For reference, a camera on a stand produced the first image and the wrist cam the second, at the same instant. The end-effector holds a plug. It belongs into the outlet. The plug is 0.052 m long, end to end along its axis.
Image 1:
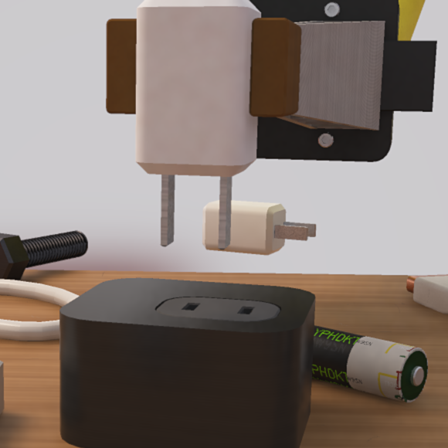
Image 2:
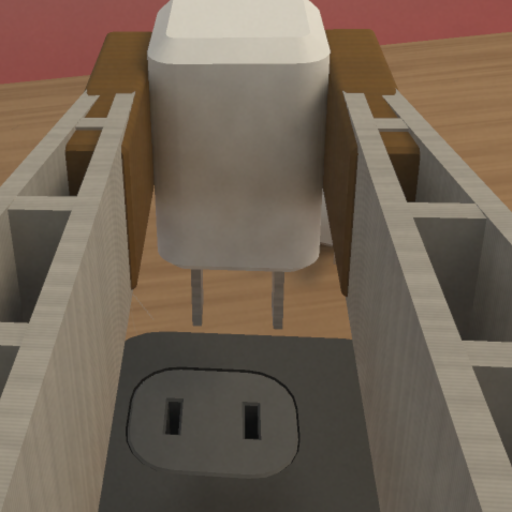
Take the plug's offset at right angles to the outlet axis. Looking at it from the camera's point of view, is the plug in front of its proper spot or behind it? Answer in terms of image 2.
behind

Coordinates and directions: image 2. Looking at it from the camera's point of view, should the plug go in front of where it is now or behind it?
front

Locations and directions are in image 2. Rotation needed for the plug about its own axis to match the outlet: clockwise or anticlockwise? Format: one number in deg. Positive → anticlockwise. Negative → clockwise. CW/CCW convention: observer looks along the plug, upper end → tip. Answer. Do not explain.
0

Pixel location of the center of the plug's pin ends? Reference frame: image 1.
(195, 246)

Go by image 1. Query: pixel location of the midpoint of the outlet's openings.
(218, 308)

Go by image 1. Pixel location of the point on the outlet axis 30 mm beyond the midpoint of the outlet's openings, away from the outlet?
(221, 176)

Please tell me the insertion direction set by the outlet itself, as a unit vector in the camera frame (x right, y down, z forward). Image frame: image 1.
[-0.01, 0.98, 0.19]

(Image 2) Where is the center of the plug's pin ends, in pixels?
(237, 316)

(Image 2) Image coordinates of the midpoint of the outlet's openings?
(212, 418)

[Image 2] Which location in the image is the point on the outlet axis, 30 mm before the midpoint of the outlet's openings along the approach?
(209, 269)

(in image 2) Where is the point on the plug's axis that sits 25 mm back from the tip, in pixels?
(237, 184)

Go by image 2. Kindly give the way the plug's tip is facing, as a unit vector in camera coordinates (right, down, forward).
[0.06, 0.90, 0.43]

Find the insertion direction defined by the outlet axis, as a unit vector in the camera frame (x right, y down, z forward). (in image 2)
[0.06, 0.90, 0.43]

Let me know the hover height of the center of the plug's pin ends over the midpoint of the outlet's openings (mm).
15.2

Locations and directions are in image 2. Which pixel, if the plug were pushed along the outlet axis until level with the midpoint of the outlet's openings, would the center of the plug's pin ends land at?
(237, 385)

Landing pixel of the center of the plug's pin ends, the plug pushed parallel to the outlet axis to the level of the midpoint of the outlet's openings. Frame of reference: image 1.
(194, 314)

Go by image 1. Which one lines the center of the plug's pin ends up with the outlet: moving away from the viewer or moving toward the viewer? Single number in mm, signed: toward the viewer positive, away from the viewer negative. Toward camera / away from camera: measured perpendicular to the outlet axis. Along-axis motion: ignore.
-6.4

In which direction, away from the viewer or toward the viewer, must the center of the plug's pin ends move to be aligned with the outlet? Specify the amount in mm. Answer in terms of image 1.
6.4 mm away
